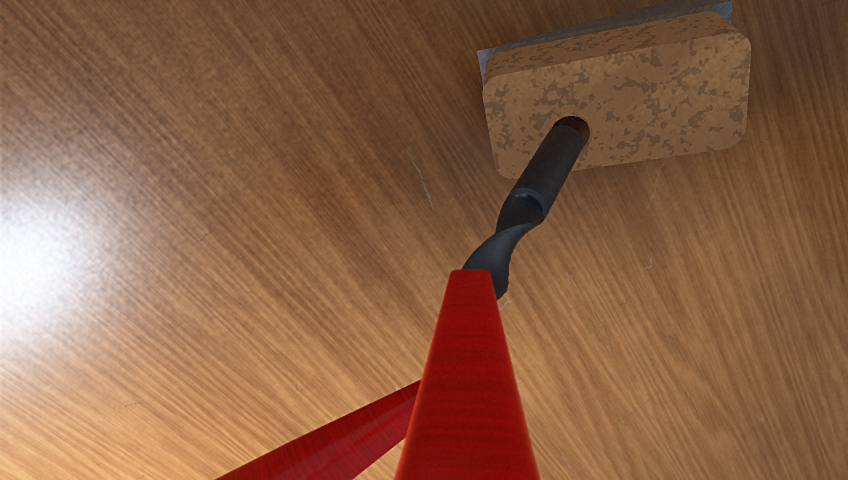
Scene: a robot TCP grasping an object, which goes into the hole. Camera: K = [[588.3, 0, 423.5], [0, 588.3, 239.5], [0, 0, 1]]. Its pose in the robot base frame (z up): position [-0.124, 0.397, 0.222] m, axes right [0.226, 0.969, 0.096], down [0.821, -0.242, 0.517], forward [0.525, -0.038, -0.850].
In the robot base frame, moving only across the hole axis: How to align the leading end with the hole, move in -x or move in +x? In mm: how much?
3.4 mm +x
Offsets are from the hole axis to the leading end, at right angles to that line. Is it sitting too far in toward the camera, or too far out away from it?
Too far in toward the camera
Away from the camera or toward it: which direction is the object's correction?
Away from the camera.
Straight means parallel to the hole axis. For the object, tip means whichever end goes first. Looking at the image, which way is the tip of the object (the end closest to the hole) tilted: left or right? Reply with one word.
right
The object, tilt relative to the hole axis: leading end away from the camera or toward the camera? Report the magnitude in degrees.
0.0°
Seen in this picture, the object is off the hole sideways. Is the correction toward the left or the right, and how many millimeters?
Toward the right, 1.8 mm
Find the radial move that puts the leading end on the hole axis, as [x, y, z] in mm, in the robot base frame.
[3.4, 2.0, 0.5]
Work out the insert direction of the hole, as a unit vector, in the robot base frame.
[0.00, 0.22, -0.97]
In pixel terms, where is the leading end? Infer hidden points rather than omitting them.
x=565, y=140
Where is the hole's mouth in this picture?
x=569, y=135
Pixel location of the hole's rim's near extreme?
x=566, y=117
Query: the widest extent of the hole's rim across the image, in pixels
41
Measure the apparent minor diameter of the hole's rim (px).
36
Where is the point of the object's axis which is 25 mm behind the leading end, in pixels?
x=542, y=179
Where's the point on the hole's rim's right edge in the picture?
x=590, y=131
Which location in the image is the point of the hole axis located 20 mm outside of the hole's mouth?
x=574, y=161
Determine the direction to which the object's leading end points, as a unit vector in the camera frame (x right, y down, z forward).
[0.44, -0.58, 0.68]
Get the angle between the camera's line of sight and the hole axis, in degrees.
24.7
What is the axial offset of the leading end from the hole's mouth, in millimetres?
11.0
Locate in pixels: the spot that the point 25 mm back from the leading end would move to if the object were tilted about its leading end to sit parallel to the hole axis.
x=571, y=176
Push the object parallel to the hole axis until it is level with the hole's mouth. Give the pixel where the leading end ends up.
x=562, y=127
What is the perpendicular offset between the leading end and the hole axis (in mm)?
4.0
